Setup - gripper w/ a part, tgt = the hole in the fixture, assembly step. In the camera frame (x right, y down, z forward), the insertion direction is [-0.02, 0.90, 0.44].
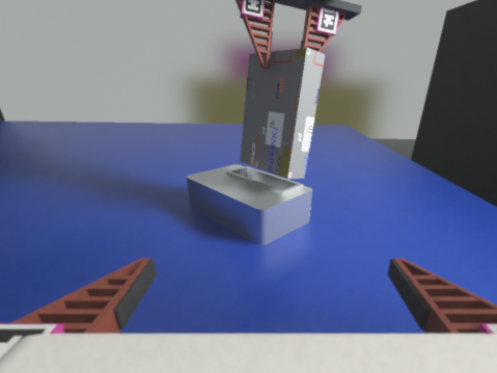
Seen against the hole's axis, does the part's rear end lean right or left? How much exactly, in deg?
6° right
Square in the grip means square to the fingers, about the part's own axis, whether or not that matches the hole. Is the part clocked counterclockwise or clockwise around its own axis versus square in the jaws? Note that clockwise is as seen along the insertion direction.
Counterclockwise
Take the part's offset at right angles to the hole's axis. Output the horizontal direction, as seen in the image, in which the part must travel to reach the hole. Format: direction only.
left
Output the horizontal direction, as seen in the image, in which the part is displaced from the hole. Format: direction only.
right
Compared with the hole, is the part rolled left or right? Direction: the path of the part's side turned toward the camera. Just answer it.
Left
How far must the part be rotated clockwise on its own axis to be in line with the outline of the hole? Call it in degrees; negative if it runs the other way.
-6
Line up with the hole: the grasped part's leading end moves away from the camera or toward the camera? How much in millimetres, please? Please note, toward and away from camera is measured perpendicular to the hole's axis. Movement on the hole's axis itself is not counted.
Can't tell exactly from this view: somewhere between 1.0 mm toward and 13.0 mm away. A closer look or another angle would help.
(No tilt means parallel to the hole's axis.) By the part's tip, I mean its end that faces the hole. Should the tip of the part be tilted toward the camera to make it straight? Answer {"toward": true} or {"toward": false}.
{"toward": false}
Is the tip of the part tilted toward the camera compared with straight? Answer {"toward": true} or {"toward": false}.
{"toward": true}
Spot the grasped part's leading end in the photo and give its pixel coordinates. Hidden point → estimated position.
[269, 169]
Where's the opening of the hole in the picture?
[262, 177]
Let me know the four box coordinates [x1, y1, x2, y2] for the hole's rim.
[230, 167, 298, 190]
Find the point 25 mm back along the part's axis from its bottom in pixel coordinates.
[273, 143]
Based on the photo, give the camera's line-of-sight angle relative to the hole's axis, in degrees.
72
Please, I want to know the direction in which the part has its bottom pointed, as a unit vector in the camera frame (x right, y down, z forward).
[-0.13, 0.93, 0.34]
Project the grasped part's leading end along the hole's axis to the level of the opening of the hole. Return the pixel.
[269, 180]
